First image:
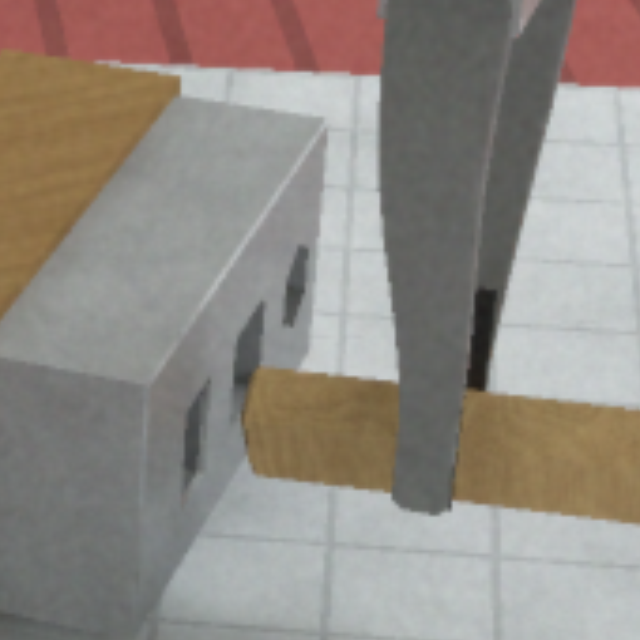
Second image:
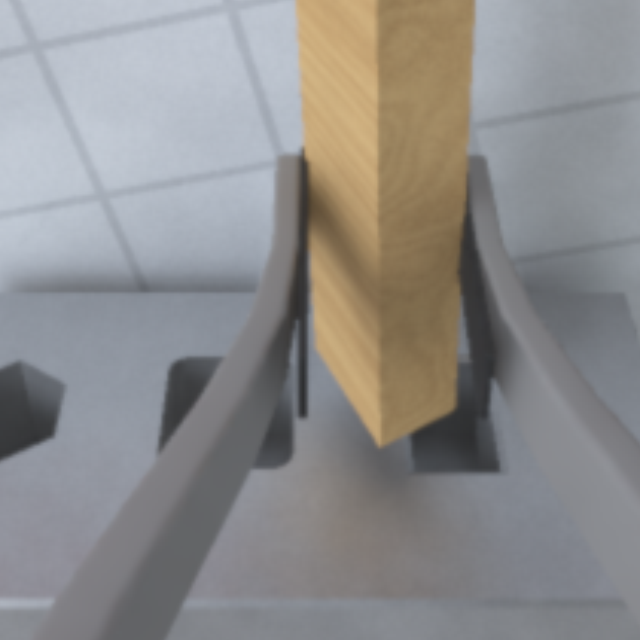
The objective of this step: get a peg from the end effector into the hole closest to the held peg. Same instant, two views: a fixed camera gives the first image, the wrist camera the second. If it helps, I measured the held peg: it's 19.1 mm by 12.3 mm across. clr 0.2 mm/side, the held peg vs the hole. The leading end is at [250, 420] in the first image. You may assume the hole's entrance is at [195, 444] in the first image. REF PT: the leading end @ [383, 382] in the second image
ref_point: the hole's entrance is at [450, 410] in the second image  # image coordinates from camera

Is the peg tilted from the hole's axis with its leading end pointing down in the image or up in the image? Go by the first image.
Down
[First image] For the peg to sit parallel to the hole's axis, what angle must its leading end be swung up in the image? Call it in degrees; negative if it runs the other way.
+4
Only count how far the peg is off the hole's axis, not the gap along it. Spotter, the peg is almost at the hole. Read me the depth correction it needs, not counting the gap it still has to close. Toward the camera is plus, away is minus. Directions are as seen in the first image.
+8 mm
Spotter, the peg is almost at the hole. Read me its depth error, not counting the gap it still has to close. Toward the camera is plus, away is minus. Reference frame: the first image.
-8 mm
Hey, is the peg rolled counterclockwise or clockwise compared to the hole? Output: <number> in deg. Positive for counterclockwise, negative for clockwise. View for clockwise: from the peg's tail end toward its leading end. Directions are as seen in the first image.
+28
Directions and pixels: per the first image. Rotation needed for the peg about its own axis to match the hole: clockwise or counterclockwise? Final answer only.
Clockwise
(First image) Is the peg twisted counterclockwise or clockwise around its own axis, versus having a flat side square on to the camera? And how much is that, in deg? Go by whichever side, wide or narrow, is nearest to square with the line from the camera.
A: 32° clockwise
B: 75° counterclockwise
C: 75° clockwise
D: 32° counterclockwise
A
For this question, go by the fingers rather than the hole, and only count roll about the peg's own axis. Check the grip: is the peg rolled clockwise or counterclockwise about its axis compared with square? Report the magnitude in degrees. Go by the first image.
28° counterclockwise
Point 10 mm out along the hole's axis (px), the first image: [247, 454]
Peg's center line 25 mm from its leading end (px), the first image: [384, 436]
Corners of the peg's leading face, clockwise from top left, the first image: [251, 374], [261, 423], [249, 466], [239, 418]
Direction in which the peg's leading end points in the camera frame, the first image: [-0.92, -0.14, 0.38]
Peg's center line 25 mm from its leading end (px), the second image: [382, 266]
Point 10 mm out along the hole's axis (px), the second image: [454, 365]
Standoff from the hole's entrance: 7 mm
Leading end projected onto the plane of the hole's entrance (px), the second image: [381, 415]
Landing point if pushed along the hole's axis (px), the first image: [212, 413]
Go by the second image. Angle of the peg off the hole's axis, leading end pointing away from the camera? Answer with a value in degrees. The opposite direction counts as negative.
+4
